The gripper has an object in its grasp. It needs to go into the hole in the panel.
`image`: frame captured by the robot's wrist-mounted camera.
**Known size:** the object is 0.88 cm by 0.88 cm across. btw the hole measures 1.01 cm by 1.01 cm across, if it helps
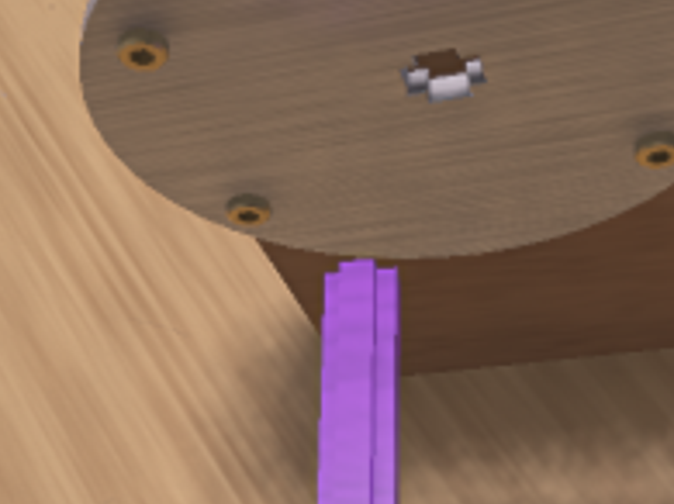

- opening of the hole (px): (442, 76)
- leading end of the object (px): (363, 280)
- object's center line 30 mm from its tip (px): (358, 496)
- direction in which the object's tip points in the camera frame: [0.05, -0.90, 0.44]
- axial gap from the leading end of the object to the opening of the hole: 26.6 mm
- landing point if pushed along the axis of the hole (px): (365, 101)
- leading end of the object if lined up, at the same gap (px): (443, 259)

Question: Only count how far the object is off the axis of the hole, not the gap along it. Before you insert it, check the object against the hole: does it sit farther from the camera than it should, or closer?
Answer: Farther

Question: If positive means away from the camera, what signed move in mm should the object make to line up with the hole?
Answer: -5.2 mm

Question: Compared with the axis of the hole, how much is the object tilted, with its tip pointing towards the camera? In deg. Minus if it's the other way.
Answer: -5

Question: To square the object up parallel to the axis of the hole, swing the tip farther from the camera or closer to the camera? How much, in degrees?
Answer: closer, 5°
